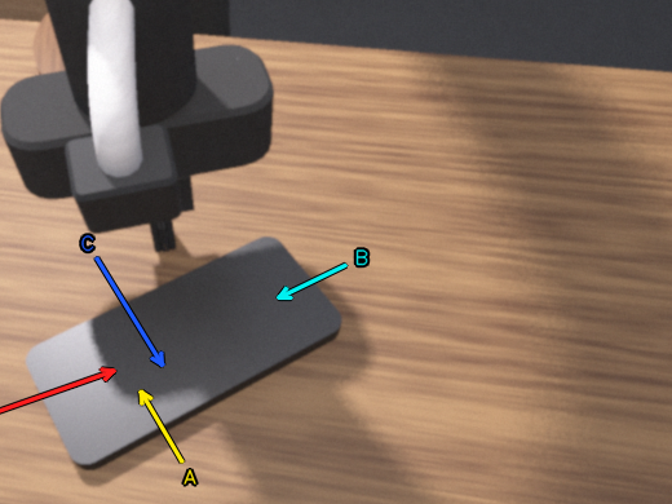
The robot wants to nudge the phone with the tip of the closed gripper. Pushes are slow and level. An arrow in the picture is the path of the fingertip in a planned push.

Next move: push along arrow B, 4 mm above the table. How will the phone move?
It slides along with almost no turn.
